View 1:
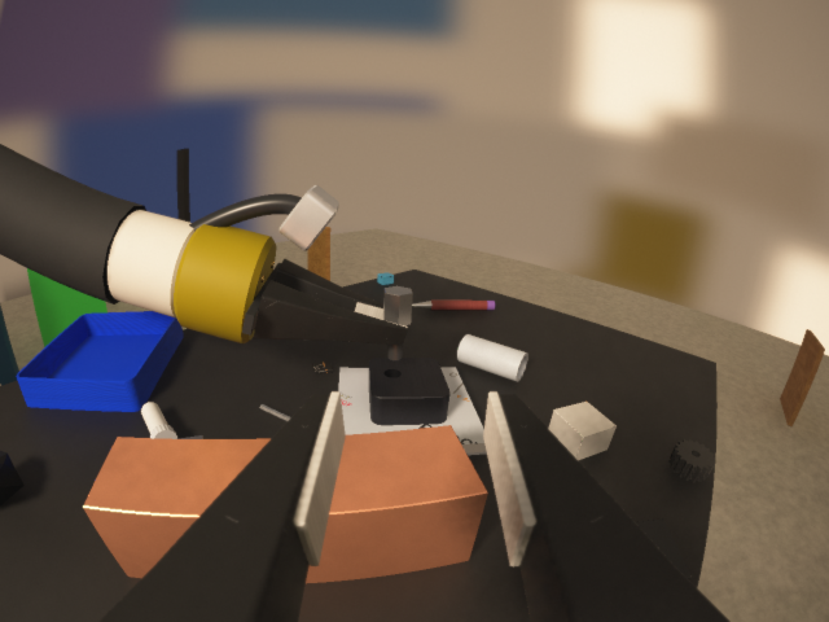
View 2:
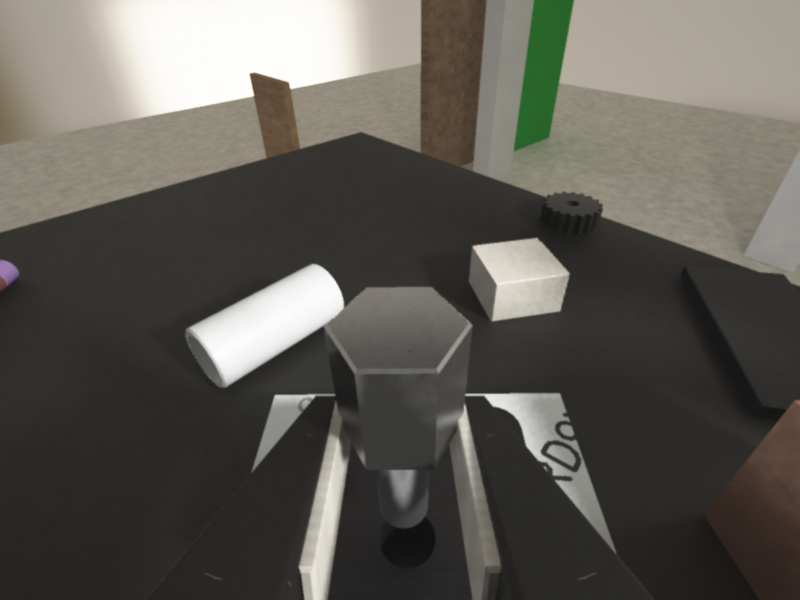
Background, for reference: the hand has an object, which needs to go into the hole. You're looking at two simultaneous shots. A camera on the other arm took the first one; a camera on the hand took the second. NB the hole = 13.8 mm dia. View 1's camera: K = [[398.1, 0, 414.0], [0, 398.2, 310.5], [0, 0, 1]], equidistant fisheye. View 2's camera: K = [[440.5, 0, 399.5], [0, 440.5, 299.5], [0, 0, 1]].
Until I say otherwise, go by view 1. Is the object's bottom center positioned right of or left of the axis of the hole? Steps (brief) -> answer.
Bottom at [394, 358], hole at [392, 373]
Gap along the axis ≈ 13.3 mm
Pushed straight in, it lands at [393, 373]
Its miss has a component of 1.3 px right
Scale that way ≈ 1.27 px/mm
Offset = 1.3 / 1.27 = 1.0 mm
=> right
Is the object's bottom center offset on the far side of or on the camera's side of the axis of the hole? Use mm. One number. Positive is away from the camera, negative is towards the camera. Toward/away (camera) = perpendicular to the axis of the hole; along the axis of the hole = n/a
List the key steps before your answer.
View 1: bottom at [394, 358], hole at [392, 373]
View 2: bottom at [403, 505], hole at [407, 537]
Let g be the gap along the axis, d the offset away from view 1's camera, and s the offset to the right in view 1
s ≈ 1.0 mm
In view 1 it looks 11.9 mm out along the axis: 0.87 g + 0.5 d = 11.9
In view 2 it looks -0.7 mm across the axis (right is positive): -0.99 d + 0.14 s = -0.7
Solving: g = 13.2 mm, d = 0.8 mm
=> 0.8
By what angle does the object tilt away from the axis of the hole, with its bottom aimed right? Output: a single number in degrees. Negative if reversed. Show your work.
Bottom at [394, 358]
50 mm back along its center line: [397, 296]
If it were straight, that would be at [398, 296]
The difference has a component of 0.0 px left
At about 1.38 px/mm, that's 0.0 / 1.38 = 0.0 mm
Its top leans asin(0.0 / 50) = 0° that way
=> 0
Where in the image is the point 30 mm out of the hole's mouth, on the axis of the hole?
[394, 339]
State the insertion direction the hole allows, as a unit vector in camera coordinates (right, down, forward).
[-0.07, 0.93, 0.35]
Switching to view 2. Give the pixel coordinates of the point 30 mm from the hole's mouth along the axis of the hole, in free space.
[405, 469]
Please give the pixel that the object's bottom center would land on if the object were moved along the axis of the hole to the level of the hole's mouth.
[404, 533]
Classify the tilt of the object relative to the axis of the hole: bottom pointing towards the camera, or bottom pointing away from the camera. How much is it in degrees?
0°
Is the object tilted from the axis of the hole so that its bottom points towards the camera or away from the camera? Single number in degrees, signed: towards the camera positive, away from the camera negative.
0
